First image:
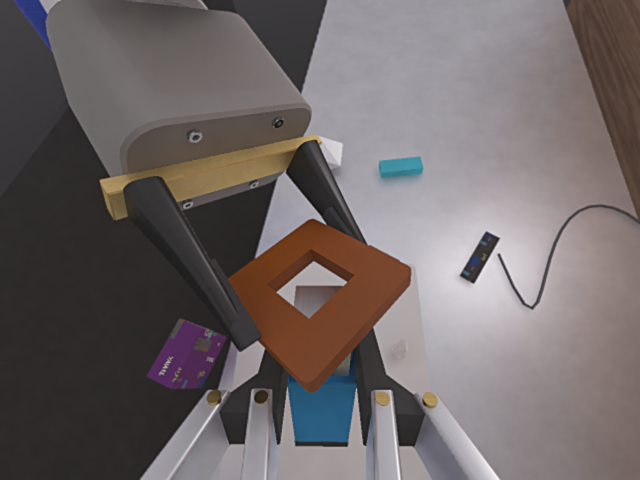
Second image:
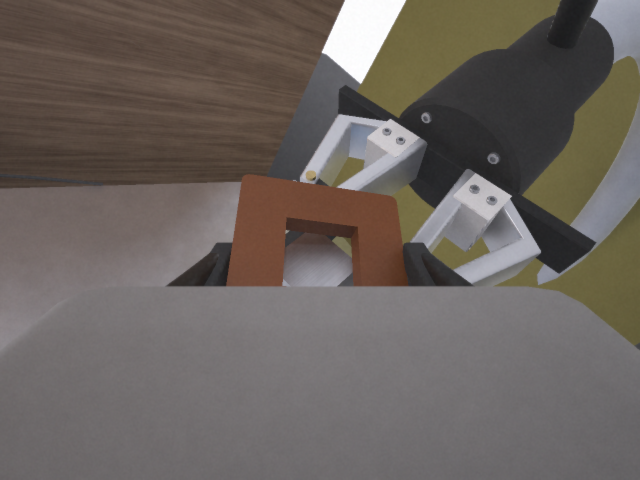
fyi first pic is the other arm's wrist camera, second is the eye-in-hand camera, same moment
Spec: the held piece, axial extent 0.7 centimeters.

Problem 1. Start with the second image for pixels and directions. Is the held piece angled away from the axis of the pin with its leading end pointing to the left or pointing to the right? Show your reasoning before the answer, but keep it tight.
Leading end at [317, 265]
10 mm back along its center line: [325, 249]
If it were straight, that would be at [319, 248]
The difference has a component of 5.8 px to the right
At about 3.37 px/mm, that's 5.8 / 3.37 = 1.7 mm
Its back end leans asin(1.7 / 10) = 10° that way, so its leading end points to the left
Final answer: left
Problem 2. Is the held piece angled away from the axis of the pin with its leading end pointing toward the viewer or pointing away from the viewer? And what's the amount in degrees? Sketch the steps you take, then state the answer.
Leading end at [317, 265]
10 mm back along its center line: [325, 249]
If it were straight, that would be at [319, 248]
The difference has a component of 0.9 px toward the viewer
At about 2.83 px/mm, that's 0.9 / 2.83 = 0.3 mm
Its back end leans asin(0.3 / 10) = 2° that way, so its leading end points away from the viewer
Final answer: 2° away
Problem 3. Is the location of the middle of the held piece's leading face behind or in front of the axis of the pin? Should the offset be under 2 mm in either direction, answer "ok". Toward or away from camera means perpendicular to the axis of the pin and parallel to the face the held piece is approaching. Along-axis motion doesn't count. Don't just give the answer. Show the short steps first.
The second image: leading end at [317, 265], pin at [313, 263]
The first image: leading end at [313, 292], pin at [322, 306]
Let g be the gap along the axis, d the offset away from the second image's camera, and s the offset to the right in the second image
s ≈ 1.4 mm
In the second image it looks -0.3 mm out along the axis: 0.51 g + 0.86 d - 0.01 s = -0.3
In the first image it looks 5.4 mm out along the axis: 0.64 g - 0.58 d - 0.5 s = 5.4
Solving: g = 6.0 mm, d = -3.9 mm
Final answer: in front
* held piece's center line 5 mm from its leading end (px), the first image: [311, 283]
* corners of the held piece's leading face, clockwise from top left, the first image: [219, 301], [314, 229], [413, 281], [311, 397]
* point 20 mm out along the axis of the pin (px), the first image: [322, 268]
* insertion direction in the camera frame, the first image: [0.00, 0.80, 0.60]
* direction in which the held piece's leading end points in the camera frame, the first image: [0.15, 0.74, 0.66]
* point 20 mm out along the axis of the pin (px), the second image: [316, 229]
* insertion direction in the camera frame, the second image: [-0.06, 0.56, 0.83]
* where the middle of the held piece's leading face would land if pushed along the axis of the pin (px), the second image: [316, 274]
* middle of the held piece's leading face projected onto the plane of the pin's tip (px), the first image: [313, 302]
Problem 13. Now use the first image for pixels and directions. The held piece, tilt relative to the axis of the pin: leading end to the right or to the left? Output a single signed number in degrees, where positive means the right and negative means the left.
9
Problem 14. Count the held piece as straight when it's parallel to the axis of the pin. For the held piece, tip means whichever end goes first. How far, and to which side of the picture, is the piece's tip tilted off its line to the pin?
9° to the right
